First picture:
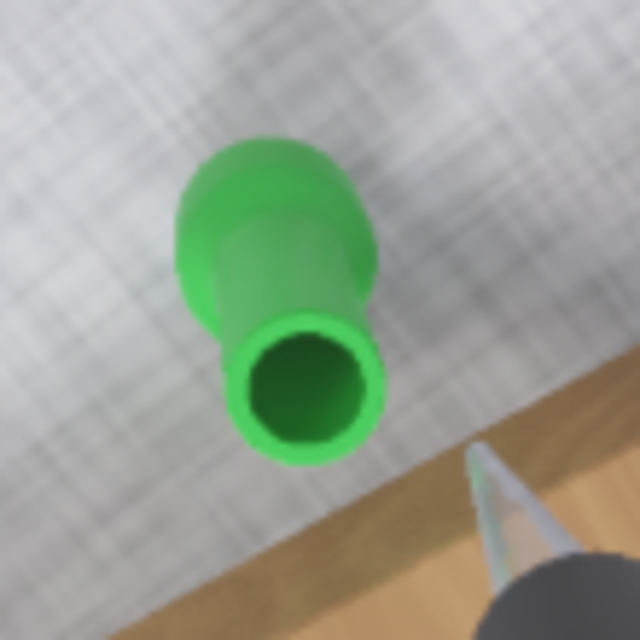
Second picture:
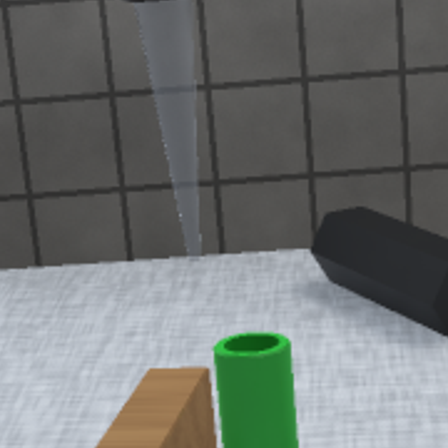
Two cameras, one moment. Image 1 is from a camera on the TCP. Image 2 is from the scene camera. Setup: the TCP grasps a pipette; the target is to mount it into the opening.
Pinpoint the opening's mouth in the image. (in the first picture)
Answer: (306, 389)

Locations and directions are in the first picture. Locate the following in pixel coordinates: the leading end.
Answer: (477, 453)

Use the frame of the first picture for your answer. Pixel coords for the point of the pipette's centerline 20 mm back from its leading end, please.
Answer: (520, 535)

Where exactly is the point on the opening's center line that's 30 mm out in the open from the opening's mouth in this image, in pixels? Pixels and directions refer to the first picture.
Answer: (330, 493)

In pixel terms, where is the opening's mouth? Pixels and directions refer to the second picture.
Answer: (251, 343)

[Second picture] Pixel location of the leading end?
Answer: (195, 260)

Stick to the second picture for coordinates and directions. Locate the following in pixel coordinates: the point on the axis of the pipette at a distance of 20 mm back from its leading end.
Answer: (180, 142)

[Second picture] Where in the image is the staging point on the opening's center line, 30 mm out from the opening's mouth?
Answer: (237, 176)

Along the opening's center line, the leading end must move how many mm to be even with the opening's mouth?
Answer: 18 mm

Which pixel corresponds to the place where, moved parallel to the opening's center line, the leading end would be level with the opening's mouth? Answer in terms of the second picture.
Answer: (204, 363)

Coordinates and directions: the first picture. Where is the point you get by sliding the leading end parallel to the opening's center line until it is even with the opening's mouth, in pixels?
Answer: (450, 392)

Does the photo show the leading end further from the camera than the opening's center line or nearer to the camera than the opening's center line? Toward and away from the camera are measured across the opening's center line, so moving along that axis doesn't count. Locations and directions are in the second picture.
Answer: nearer

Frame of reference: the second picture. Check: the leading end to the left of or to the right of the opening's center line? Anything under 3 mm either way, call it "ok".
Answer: left

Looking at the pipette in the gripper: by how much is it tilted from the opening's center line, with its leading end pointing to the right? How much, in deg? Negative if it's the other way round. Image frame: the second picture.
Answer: +1

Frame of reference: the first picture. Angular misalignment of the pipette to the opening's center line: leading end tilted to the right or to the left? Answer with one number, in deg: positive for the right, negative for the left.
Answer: -1

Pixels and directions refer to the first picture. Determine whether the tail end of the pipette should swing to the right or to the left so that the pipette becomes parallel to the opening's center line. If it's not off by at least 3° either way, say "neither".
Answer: neither

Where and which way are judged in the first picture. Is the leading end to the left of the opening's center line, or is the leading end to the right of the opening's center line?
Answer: right

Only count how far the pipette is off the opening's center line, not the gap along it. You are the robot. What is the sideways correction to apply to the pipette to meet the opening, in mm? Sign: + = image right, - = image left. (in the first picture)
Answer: -11 mm
